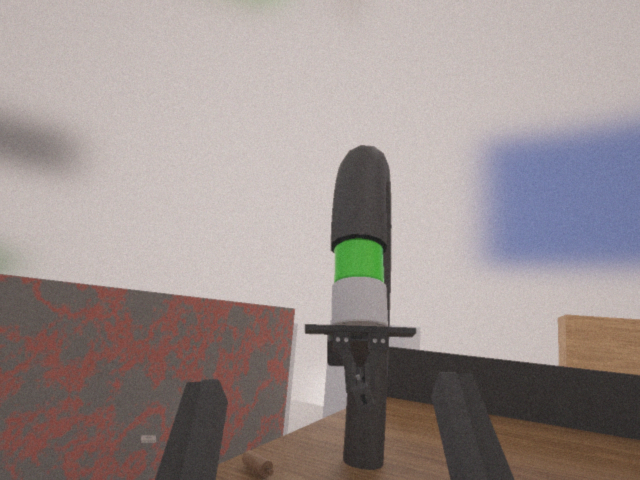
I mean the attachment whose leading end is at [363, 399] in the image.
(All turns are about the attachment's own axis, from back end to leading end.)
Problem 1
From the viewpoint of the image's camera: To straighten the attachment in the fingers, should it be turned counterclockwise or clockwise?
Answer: clockwise

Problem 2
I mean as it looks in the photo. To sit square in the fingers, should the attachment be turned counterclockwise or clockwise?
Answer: clockwise
